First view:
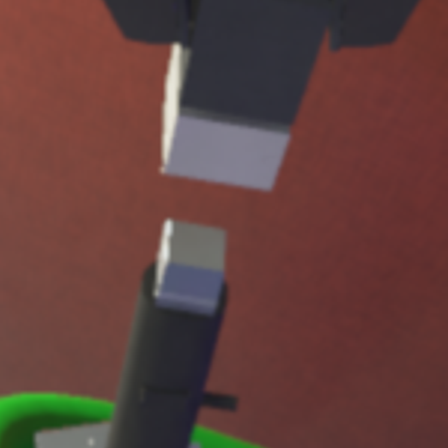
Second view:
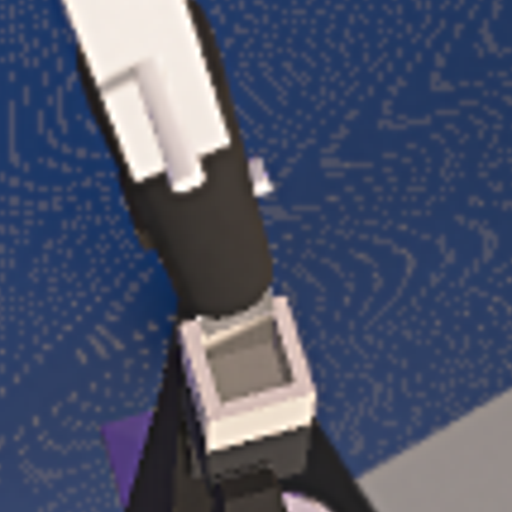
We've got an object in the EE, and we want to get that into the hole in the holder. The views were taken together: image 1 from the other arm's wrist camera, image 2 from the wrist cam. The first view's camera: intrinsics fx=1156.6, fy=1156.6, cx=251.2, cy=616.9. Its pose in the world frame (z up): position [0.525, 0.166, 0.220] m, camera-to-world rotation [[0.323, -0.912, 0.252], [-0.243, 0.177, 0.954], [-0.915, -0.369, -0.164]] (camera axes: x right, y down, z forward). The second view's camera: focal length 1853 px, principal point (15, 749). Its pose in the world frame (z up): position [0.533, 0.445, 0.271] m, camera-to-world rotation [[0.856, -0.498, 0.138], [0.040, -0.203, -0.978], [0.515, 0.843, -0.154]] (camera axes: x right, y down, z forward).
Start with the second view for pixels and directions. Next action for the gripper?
Tilt the object's tail end 8 degrees to the right and 3 degrees away from the viewer, pivoting on its leading end. Move the object 1.9 mm to the right. Then guide it straight in.

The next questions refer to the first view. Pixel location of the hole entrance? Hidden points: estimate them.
(218, 137)

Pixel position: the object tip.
(195, 245)

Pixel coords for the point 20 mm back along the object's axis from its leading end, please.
(168, 359)

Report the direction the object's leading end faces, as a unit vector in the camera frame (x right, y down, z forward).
[0.22, -0.45, -0.86]

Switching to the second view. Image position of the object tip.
(229, 293)

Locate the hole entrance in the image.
(247, 358)

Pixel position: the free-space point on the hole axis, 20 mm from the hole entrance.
(251, 269)

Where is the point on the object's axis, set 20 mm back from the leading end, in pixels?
(196, 198)

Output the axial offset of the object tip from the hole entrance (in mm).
15.4

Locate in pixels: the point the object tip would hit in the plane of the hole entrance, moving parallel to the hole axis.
(228, 360)

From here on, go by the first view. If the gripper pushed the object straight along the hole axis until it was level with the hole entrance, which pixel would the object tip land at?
(221, 152)
